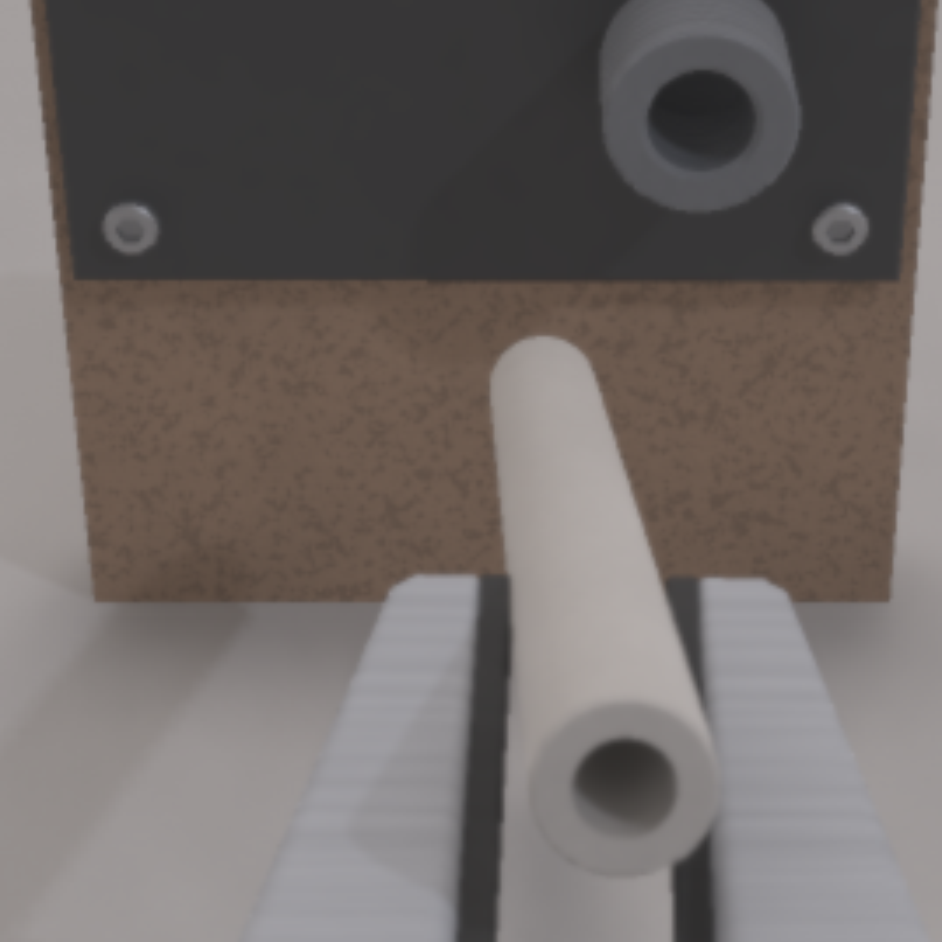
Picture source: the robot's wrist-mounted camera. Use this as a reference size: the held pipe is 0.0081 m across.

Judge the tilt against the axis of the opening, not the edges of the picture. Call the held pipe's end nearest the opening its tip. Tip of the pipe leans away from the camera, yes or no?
Yes
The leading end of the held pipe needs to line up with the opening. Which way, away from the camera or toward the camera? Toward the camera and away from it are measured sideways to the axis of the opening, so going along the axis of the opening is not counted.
Toward
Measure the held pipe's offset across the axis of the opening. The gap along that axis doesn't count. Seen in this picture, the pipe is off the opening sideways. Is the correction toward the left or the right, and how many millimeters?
Toward the right, 13.1 mm
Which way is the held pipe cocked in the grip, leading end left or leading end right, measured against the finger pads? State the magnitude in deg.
Left, 3.5 degrees
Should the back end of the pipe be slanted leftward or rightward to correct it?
It should be slanted leftward.
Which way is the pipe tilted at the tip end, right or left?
Left
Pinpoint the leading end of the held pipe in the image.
(542,388)
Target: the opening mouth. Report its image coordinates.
(701,124)
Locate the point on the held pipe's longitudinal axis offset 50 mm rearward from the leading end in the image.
(578,562)
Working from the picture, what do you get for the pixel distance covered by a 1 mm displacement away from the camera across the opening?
12.2
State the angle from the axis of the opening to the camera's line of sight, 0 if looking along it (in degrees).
23.4 degrees
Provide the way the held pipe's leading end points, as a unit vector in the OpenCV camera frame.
[-0.04, -0.18, 0.98]
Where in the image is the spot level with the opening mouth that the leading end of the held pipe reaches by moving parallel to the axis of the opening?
(543,338)
